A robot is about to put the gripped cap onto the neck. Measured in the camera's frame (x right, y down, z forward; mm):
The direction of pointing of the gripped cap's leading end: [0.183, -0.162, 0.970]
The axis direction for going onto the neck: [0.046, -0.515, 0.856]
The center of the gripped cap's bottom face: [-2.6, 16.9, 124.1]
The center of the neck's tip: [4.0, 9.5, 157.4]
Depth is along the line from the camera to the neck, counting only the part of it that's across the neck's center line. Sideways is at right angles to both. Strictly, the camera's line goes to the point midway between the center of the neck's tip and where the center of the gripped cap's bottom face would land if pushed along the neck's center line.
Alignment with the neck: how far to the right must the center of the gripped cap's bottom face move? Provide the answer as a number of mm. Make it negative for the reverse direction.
5.7

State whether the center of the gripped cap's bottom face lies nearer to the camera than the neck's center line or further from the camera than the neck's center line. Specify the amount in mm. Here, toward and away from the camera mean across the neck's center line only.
Nearer, 10.6 mm

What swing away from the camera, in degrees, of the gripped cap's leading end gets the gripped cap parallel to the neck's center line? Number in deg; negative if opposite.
-21

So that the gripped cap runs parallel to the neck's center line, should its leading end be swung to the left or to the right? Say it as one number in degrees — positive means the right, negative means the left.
-9
